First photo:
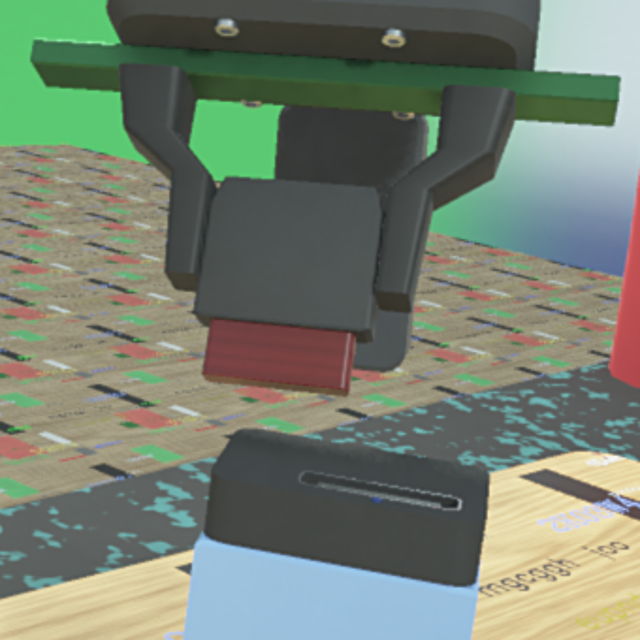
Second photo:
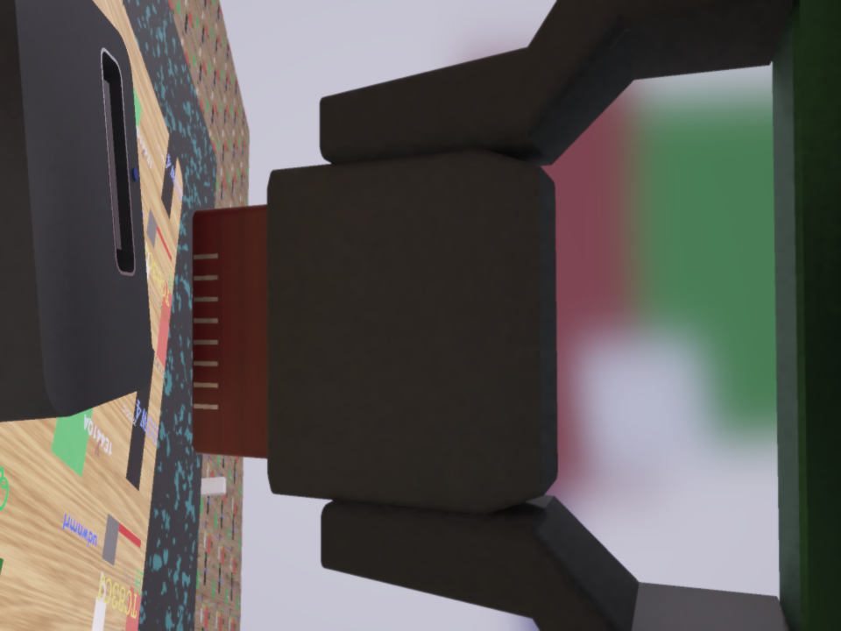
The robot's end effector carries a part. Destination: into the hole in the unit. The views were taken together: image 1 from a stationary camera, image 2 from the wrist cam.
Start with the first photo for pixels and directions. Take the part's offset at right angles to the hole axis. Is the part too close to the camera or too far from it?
Too far
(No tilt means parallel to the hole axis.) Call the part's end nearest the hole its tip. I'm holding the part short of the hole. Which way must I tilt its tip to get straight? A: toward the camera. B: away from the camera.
B
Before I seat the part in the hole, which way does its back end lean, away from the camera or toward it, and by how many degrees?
Away from the camera, by 28 degrees.
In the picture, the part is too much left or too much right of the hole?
Too much left
